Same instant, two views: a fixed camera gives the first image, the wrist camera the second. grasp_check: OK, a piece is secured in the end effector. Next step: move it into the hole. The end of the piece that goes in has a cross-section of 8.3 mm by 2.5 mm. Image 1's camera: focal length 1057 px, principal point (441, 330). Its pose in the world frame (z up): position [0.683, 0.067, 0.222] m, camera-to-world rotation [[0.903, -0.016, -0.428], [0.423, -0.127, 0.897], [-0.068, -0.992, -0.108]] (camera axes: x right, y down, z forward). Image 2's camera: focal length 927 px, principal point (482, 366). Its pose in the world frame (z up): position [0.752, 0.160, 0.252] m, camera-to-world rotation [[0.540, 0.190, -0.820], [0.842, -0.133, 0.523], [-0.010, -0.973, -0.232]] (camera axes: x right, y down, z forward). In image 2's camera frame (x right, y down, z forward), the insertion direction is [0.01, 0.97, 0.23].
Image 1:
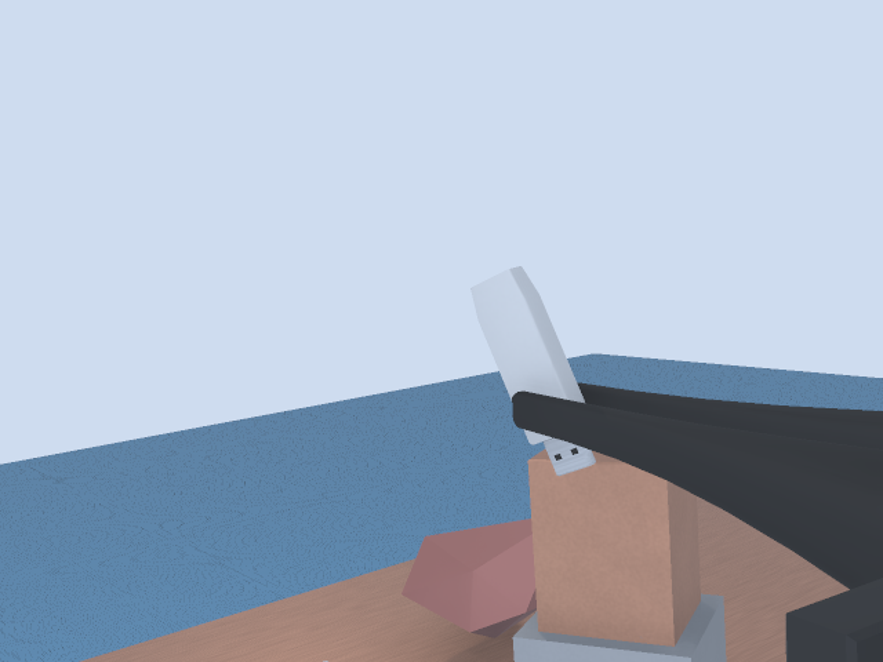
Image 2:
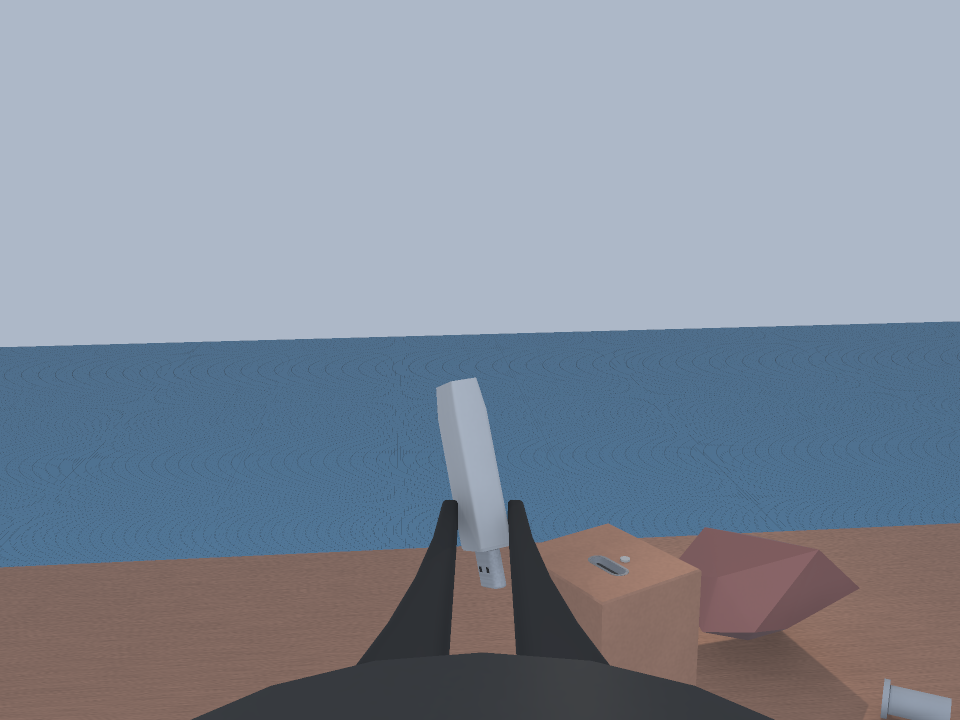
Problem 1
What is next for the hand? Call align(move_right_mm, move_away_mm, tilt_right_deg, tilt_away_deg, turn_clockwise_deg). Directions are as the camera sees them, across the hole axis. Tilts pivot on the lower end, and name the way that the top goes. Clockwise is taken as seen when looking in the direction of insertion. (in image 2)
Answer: align(21.4, 14.6, 12, -18, -10)

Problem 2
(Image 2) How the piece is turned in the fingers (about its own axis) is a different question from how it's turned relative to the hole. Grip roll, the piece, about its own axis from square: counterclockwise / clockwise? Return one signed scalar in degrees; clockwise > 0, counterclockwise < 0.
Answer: -21
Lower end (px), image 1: (576, 469)
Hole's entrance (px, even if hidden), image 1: (622, 449)
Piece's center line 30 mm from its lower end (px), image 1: (512, 315)
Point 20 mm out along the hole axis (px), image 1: (617, 351)
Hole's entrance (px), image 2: (608, 565)
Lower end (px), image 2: (493, 586)
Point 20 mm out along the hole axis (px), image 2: (610, 468)
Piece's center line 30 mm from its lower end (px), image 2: (463, 423)
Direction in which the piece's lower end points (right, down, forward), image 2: [0.19, 0.98, -0.09]
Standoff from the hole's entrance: 2.3 mm
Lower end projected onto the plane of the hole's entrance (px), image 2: (493, 598)
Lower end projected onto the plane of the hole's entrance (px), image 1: (577, 482)

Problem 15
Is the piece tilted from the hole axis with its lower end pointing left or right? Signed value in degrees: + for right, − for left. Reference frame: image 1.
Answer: +20
